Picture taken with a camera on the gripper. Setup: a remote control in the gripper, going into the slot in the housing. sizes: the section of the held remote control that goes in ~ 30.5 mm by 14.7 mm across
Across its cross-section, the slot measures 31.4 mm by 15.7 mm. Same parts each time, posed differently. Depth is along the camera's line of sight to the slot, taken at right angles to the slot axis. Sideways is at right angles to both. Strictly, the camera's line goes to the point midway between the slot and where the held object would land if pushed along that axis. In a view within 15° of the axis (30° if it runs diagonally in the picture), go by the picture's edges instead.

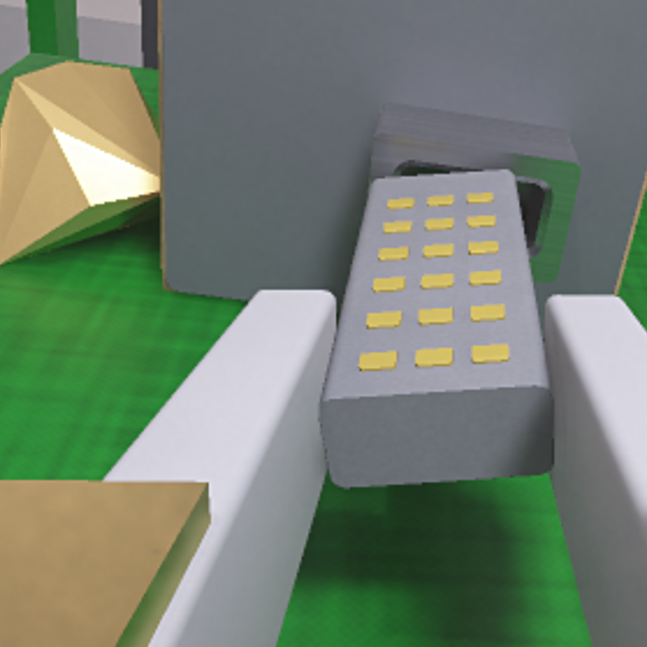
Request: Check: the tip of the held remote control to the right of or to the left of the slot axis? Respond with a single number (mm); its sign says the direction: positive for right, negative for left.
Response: -5
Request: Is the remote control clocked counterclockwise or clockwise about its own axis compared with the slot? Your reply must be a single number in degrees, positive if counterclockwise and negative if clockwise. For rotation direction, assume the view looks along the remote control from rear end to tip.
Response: 13
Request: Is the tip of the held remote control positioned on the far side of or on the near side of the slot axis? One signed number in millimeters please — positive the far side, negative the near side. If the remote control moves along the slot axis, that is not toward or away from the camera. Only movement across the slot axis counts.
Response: -2
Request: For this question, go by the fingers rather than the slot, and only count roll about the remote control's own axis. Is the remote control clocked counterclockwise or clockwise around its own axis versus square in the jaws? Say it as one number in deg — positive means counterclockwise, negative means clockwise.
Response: 6

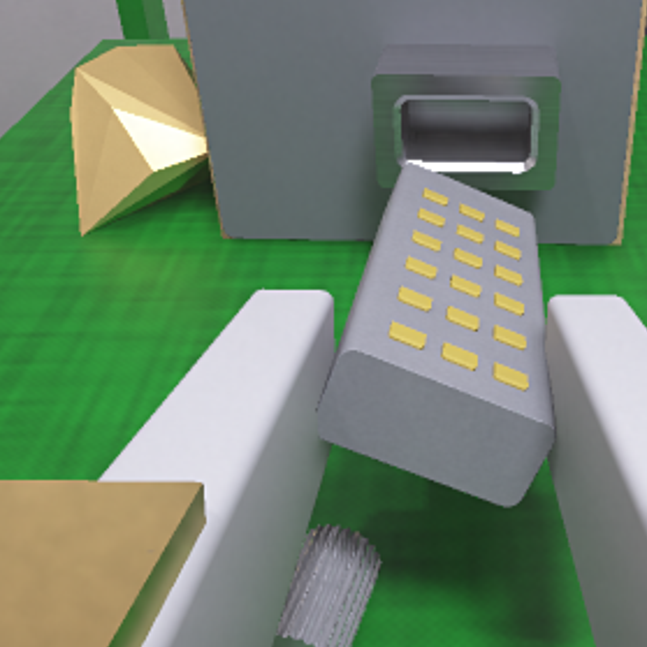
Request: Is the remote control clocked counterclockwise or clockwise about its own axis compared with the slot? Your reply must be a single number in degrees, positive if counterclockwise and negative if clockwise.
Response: -23
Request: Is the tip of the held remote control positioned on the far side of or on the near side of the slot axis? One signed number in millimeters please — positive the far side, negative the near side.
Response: 6
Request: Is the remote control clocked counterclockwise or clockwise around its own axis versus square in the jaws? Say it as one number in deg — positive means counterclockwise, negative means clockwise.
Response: -22

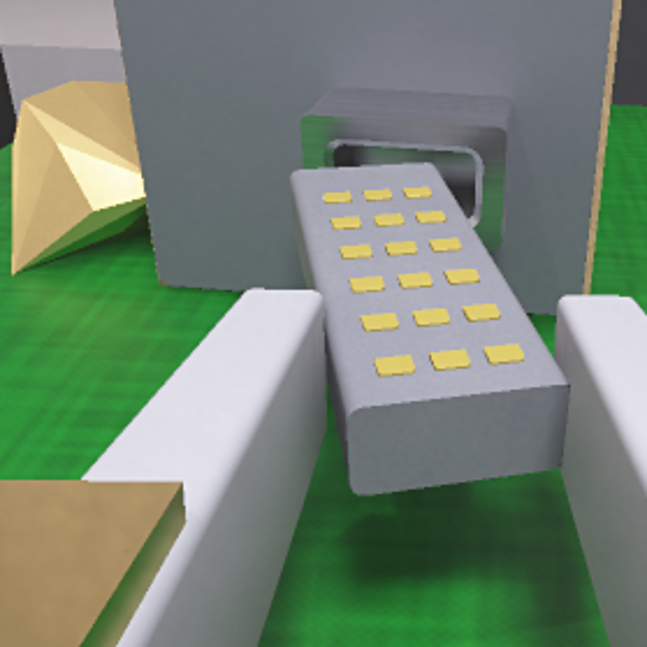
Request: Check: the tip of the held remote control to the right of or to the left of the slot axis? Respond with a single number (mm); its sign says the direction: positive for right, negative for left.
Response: -6
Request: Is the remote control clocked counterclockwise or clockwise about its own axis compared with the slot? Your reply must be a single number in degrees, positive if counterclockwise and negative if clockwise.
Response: 0
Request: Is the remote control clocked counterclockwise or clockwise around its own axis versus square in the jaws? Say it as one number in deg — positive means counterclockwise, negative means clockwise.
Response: 0

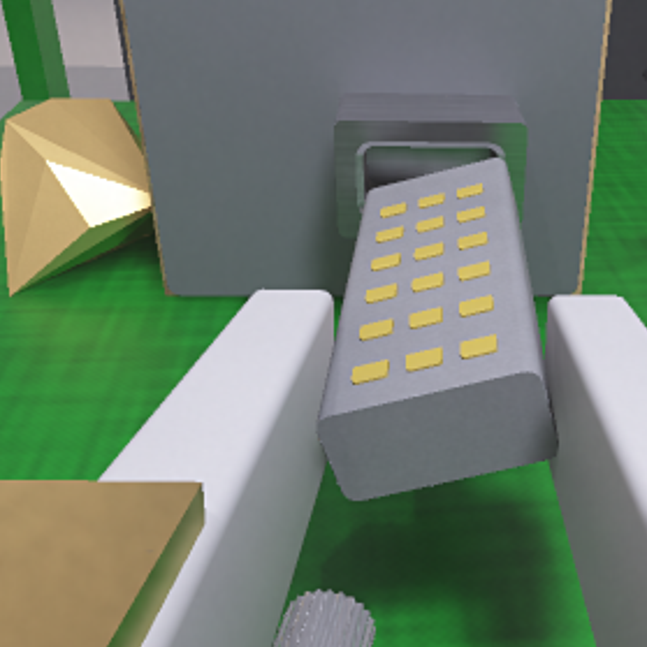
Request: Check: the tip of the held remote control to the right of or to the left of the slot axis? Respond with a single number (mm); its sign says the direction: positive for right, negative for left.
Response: 2
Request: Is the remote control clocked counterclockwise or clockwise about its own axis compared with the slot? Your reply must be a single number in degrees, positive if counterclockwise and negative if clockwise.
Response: 16
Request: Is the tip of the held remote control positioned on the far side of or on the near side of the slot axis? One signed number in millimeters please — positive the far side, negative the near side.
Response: -2
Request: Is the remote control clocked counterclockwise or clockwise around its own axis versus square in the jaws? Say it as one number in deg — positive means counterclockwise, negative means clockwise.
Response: 16

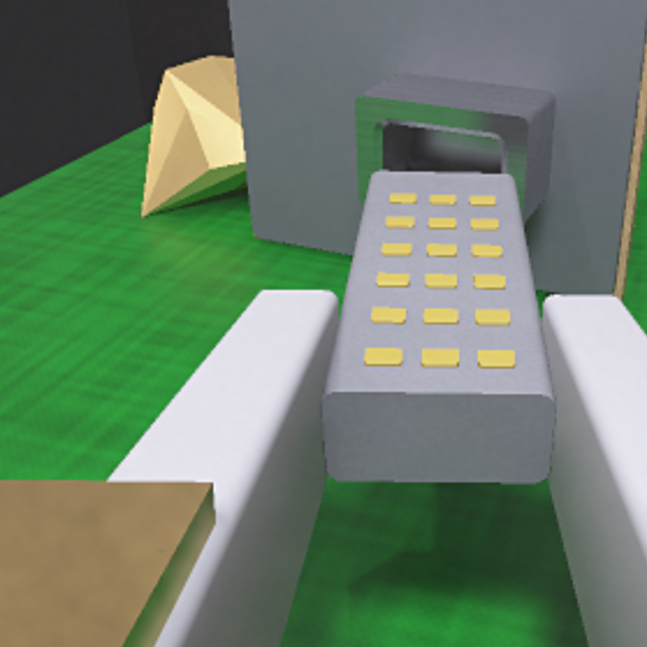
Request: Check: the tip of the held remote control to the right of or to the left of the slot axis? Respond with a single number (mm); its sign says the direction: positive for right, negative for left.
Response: 13
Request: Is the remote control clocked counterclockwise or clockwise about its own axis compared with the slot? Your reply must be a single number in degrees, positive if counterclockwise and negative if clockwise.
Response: 0
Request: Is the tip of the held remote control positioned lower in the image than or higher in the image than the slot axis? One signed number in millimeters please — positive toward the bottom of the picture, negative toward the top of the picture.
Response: -2
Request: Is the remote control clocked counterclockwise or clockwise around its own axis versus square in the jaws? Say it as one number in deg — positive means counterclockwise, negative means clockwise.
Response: 0

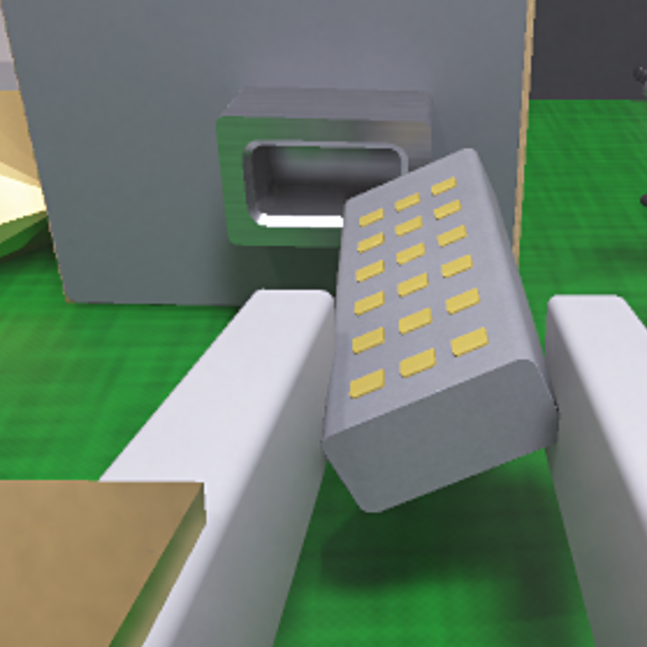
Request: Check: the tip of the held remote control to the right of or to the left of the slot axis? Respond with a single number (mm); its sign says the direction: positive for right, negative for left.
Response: 20
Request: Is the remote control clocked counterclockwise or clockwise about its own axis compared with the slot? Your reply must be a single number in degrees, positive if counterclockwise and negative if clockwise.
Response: 25
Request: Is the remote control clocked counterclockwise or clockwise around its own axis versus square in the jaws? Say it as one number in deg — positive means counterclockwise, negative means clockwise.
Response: 25

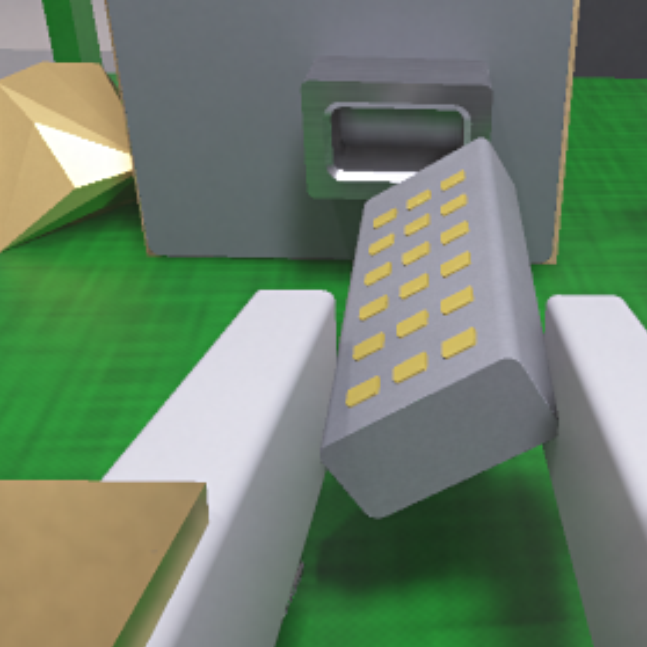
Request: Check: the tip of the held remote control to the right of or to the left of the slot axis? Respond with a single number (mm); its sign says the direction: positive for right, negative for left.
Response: 10
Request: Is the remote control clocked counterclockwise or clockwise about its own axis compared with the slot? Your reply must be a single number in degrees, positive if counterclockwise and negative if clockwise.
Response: 32
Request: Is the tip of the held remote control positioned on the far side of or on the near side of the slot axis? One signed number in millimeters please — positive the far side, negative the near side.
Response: 2
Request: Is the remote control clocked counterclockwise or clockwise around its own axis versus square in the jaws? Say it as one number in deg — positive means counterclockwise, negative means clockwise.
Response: 32

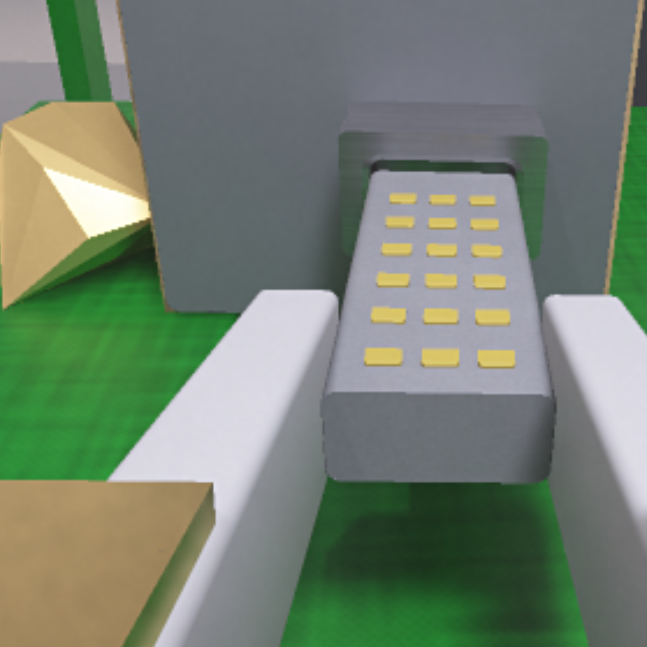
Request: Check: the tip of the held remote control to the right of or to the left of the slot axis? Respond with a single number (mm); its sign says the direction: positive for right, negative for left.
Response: 0
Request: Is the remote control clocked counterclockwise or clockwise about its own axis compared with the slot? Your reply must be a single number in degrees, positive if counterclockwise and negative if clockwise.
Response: 0
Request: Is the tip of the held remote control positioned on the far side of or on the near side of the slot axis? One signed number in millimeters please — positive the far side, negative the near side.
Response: 0
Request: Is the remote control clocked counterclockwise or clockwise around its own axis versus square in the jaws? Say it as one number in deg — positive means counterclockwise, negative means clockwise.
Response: 0
